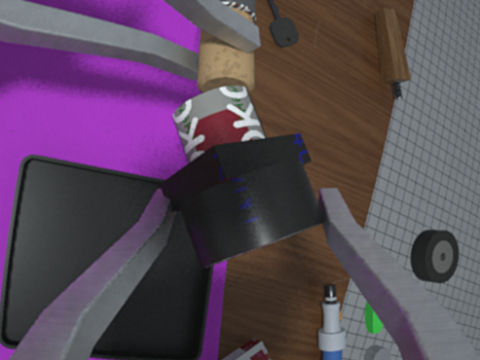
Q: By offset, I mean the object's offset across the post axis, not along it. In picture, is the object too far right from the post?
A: No

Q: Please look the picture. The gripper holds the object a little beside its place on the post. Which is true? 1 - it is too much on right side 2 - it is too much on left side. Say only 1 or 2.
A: 2

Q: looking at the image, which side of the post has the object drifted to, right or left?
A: left

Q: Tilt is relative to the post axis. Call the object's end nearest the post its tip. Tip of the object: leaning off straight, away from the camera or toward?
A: Toward

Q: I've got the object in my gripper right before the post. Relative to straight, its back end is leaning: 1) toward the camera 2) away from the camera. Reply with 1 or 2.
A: 2

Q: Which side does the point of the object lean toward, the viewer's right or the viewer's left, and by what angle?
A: The viewer's left, 21°

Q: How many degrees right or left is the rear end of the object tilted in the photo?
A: 21° right.

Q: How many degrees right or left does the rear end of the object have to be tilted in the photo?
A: 21° left.
